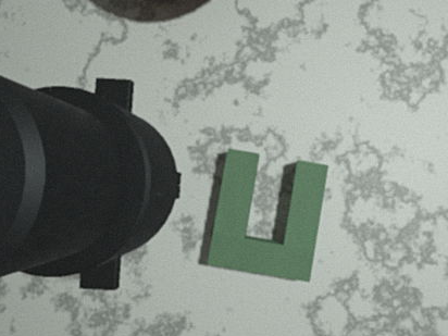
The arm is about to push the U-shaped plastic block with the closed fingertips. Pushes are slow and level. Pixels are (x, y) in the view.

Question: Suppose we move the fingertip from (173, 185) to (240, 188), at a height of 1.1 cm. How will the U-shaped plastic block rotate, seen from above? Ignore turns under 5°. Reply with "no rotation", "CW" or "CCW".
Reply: CW
